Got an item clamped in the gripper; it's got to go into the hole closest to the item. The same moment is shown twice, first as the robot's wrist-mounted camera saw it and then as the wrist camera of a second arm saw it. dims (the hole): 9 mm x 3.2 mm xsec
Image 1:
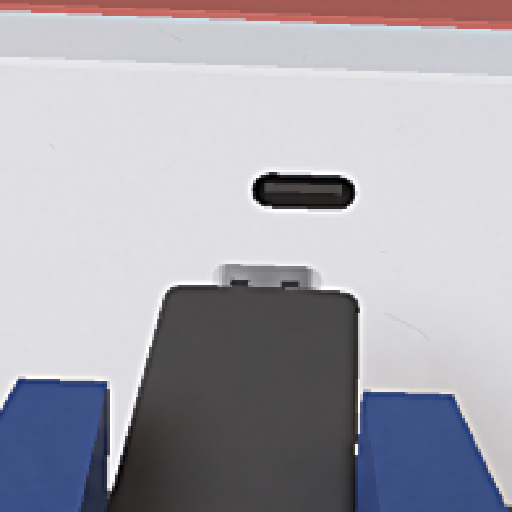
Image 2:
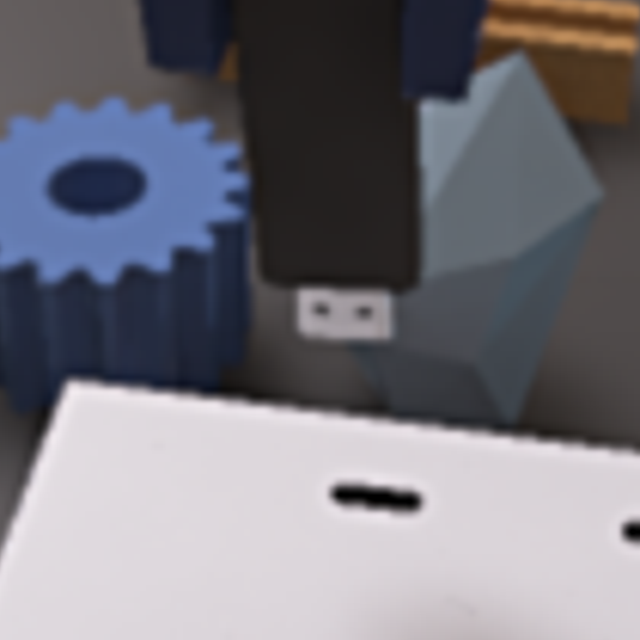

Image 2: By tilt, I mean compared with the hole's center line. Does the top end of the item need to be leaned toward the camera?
No
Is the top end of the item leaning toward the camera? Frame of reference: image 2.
Yes
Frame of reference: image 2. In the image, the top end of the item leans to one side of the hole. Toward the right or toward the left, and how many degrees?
Toward the left, 4°
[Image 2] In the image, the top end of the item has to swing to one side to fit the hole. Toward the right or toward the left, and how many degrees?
Toward the right, 4°
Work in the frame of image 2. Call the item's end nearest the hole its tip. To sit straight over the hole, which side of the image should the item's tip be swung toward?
Left
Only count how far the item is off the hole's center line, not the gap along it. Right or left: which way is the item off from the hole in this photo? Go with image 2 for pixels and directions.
It's off to the left.
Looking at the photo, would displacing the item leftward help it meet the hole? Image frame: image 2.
No
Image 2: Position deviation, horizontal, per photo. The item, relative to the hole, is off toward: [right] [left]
Left
